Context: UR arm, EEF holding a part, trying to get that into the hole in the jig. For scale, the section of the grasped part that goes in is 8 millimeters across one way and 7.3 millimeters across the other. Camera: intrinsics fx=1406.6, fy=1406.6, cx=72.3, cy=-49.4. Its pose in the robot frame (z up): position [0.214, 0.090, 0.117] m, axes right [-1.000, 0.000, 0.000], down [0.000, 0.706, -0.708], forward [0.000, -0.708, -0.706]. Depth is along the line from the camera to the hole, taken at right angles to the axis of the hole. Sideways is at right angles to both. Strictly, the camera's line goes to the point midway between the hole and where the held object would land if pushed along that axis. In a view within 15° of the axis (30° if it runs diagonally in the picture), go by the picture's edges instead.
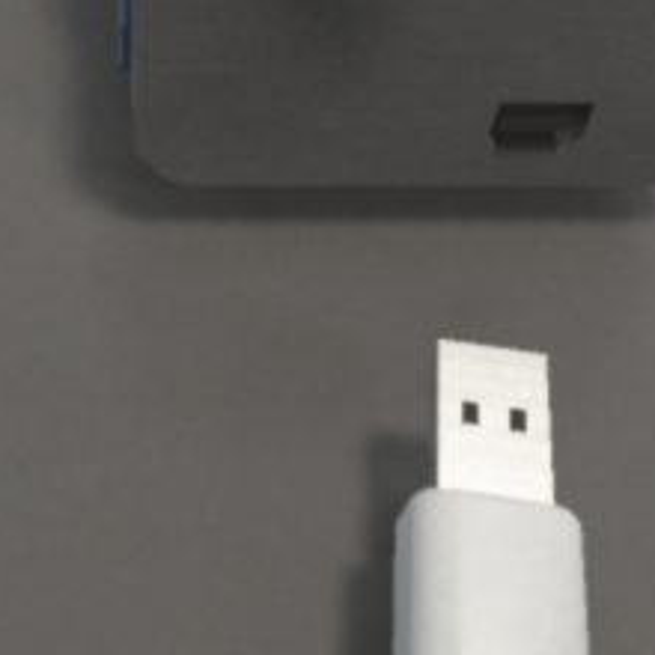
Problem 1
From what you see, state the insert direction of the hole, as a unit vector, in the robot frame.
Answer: [0.00, -1.00, 0.00]

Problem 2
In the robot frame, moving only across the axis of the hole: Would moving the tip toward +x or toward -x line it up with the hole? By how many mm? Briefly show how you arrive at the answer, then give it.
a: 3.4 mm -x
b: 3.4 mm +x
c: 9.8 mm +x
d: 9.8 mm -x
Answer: Move to the right ≈ 9.2 mm, along [-0.94, 0.00, 0.34]
Move further from the camera ≈ 3.3 mm, along [-0.34, 0.00, -0.94]
x: 9.2 × -0.94 + 3.3 × -0.34 = -9.8 mm
Final answer: d

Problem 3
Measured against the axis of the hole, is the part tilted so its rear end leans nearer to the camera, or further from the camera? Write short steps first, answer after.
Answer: If it were straight, the part would be seen about 62° from end-on
It's seen about 66° from end-on
Its rear end leans 66 - 62 = 4° further from the camera, so its tip points nearer to the camera
Final answer: further

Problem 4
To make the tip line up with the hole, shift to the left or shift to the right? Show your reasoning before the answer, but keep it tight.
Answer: Tip at (481, 362), hole at (537, 130)
Gap along the axis ≈ 22.9 mm
Pushed straight in, it lands at (429, 130)
Its miss has a component of 104.8 px to the left
Scale that way ≈ 11.44 px/mm
Offset = 104.8 / 11.44 = 9.2 mm
Final answer: right
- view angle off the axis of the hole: 54°
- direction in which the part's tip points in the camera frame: [0.16, -0.77, 0.61]
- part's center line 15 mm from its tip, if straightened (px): (525, 554)
